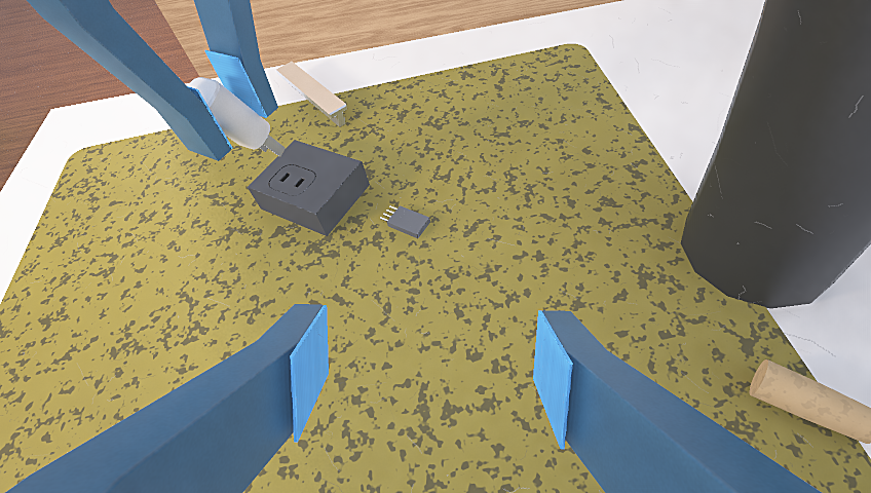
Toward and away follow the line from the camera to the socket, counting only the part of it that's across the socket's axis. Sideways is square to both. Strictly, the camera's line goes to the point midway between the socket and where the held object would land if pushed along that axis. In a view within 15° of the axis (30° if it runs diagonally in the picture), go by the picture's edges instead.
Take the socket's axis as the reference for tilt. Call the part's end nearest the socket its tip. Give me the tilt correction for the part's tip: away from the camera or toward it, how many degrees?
Toward the camera, 10°
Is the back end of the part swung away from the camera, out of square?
No
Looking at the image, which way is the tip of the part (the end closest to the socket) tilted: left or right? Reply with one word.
right
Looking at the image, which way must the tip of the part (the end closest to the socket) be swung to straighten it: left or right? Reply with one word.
left
